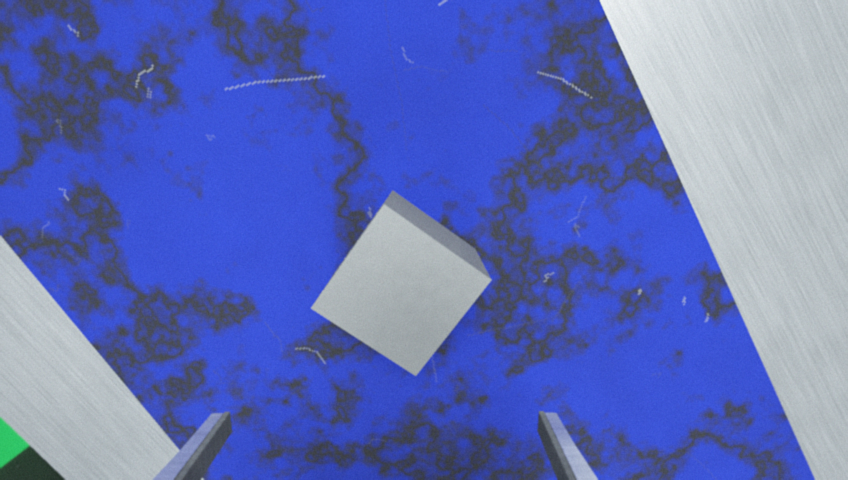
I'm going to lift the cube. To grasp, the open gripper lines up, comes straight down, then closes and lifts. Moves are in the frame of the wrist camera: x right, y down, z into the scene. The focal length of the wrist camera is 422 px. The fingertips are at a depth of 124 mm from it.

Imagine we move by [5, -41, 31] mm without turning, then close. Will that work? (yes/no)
yes

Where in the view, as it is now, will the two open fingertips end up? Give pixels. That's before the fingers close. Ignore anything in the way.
[284, 272] and [528, 273]

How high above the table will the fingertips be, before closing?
24 mm

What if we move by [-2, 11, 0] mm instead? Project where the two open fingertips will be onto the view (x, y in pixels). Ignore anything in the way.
[225, 457] and [529, 456]
